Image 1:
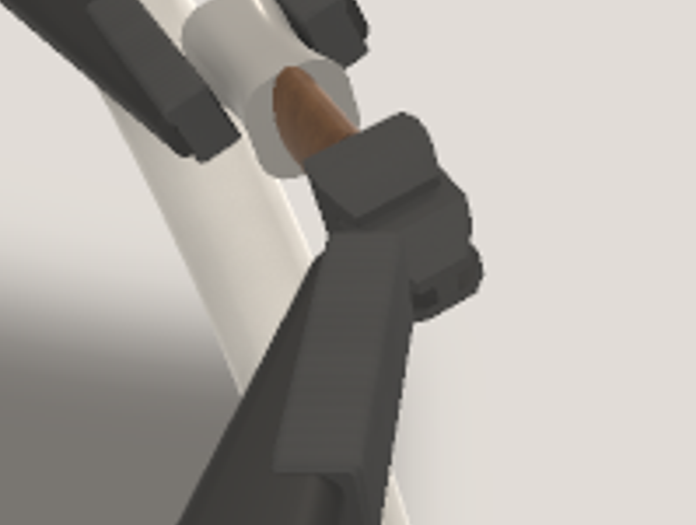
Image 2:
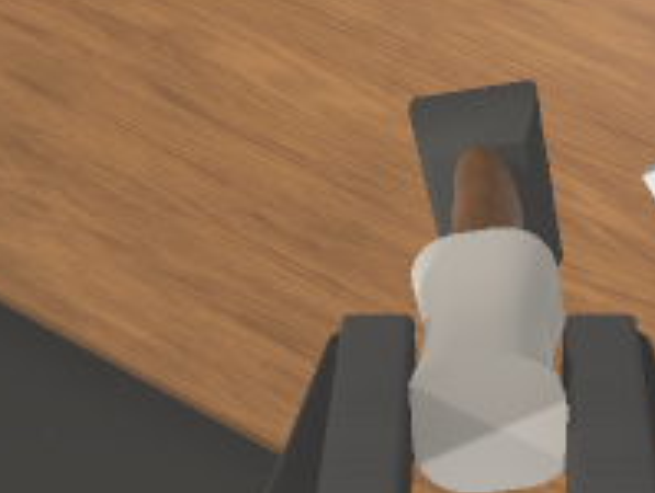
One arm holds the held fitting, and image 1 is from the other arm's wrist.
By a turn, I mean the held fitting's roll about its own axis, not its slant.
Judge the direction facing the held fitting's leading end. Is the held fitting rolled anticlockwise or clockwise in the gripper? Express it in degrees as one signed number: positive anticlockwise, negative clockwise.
-9.8
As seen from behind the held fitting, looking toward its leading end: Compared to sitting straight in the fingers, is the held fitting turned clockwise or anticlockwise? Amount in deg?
Anticlockwise, 9.8 deg
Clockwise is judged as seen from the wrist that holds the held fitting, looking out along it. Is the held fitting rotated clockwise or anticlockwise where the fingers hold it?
Anticlockwise
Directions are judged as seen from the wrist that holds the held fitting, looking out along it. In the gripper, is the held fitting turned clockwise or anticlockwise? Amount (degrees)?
Anticlockwise, 9.8 deg
